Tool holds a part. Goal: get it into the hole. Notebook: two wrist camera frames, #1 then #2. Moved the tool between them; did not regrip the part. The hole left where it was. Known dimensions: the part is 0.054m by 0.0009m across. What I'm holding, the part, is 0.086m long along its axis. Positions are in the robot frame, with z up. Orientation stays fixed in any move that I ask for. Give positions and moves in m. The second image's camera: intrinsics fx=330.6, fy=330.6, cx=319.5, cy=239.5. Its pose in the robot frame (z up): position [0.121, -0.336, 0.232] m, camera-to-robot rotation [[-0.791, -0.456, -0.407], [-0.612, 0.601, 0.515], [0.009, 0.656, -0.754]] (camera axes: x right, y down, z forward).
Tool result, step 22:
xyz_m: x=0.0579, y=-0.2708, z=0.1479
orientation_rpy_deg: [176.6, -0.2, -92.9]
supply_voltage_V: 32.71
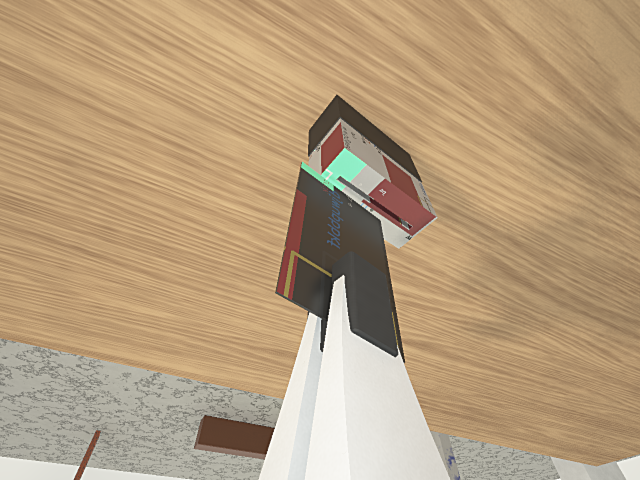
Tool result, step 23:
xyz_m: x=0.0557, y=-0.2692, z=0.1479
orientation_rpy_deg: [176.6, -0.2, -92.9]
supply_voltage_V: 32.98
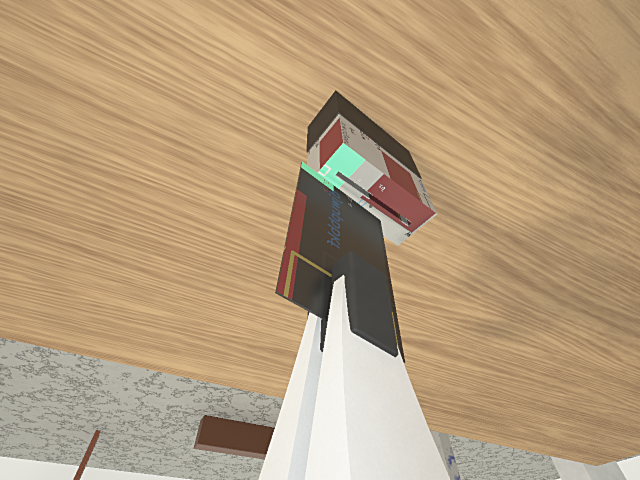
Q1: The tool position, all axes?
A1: x=0.0557, y=-0.2692, z=0.1479
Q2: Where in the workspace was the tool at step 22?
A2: x=0.0579, y=-0.2708, z=0.1479
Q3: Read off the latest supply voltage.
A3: 32.98 V
